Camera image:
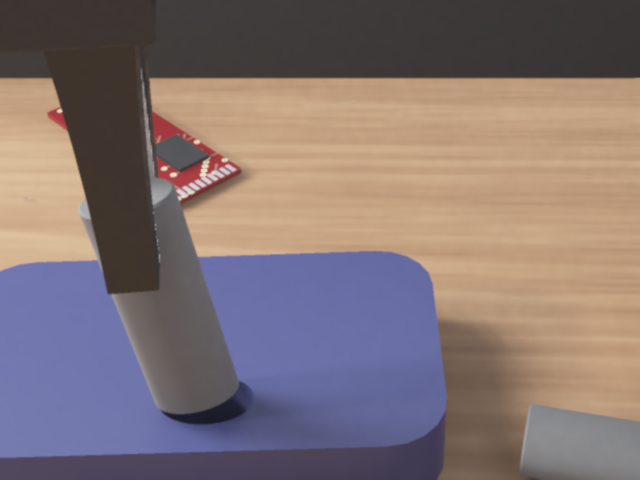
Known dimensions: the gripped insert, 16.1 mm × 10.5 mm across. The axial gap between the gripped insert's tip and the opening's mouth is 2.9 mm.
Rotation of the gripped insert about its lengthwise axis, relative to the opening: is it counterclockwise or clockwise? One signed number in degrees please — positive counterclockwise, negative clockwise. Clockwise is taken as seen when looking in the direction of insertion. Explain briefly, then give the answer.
Across its bottom, its midline runs from x=158, y=401 to x=236, y=384
Matched to the opening, that would run from x=158, y=398 to x=236, y=388
So it's rolled about 6° counterclockwise
Answer: 6
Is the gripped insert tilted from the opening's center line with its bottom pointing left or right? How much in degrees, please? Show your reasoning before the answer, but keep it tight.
Bottom at x=197, y=393
20 mm back along its center line: x=168, y=314
If it were straight, that would be at x=184, y=313
The difference has a component of 15.9 px left
At about 5.76 px/mm, that's 15.9 / 5.76 = 2.8 mm
Its tail end leans asin(2.8 / 20) = 8° that way, so its bottom points right
Answer: Right, 8°
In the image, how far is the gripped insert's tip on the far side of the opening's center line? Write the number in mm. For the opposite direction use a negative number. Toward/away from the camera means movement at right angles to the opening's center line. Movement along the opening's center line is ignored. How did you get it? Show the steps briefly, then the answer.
Bottom at x=197, y=393, opening at x=206, y=399
Gap along the axis ≈ 2.9 mm
Pushed straight in, it lands at x=199, y=403
Its miss has a component of 2.8 px toward the camera
Scale that way ≈ 3.82 px/mm
Offset = 2.8 / 3.82 = 0.7 mm
Answer: -0.7
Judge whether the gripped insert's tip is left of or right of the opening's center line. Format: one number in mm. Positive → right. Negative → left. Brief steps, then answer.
Bottom at x=197, y=393, opening at x=206, y=399
Gap along the axis ≈ 2.9 mm
Pushed straight in, it lands at x=199, y=403
Its miss has a component of 7.7 px left
Scale that way ≈ 5.36 px/mm
Offset = 7.7 / 5.36 = 1.4 mm
Answer: -1.4
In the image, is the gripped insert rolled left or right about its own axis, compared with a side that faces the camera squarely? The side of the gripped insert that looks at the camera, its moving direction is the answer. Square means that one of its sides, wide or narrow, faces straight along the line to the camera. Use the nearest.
Left
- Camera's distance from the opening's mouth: 21.3 cm
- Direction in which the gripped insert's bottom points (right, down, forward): [0.18, 0.77, 0.61]
